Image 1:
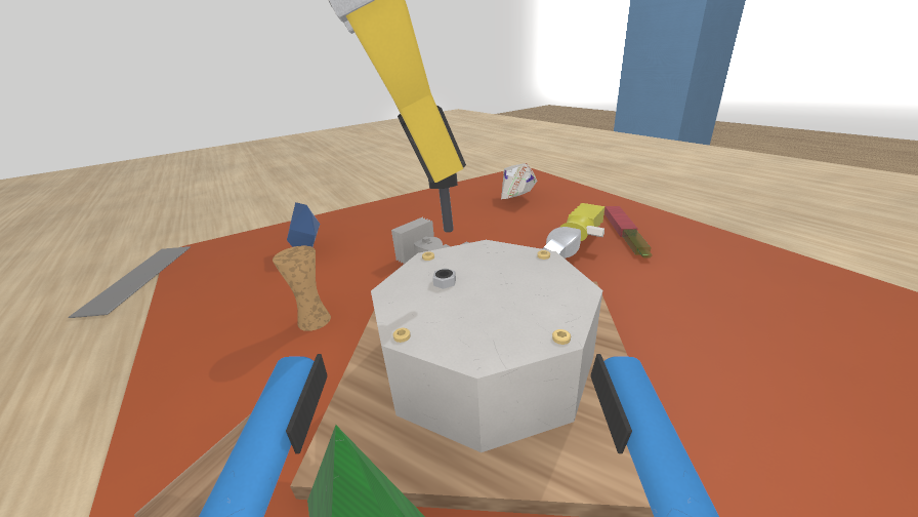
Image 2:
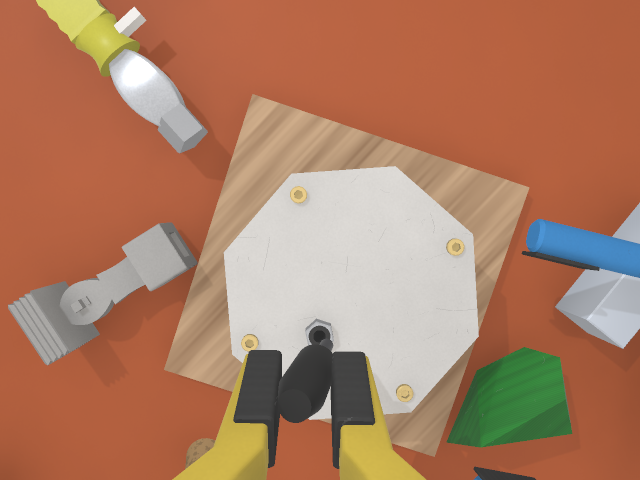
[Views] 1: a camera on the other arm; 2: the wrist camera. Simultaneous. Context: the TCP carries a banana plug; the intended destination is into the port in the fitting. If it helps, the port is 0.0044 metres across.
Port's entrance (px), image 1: (444, 273)
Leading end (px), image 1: (448, 231)
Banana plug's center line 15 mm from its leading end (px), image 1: (444, 194)
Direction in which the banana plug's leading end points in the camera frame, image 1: [0.10, 0.94, 0.32]
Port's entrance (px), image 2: (319, 336)
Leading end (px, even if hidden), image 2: (327, 344)
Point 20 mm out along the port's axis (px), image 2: (320, 355)
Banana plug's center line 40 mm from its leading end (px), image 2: (297, 400)
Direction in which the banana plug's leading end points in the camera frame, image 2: [0.17, -0.05, 0.98]
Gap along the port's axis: 20.2 mm
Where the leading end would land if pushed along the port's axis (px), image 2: (325, 327)
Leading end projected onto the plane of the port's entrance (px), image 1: (452, 274)
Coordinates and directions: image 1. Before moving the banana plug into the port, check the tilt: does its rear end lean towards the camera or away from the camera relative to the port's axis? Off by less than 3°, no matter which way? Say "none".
Away
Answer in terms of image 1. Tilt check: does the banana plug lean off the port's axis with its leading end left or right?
Right
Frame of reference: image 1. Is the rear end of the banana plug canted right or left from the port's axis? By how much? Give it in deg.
Left, 2°
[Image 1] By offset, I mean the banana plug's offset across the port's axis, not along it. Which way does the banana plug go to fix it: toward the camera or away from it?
Away from the camera, 1.6 mm.
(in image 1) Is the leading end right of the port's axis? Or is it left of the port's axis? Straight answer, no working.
Right
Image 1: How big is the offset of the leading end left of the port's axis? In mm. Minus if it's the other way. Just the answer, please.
-3.5
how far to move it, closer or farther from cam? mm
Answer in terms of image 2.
farther, 3.1 mm
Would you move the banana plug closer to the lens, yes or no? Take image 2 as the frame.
No
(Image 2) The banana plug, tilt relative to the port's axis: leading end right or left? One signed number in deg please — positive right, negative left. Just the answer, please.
+10
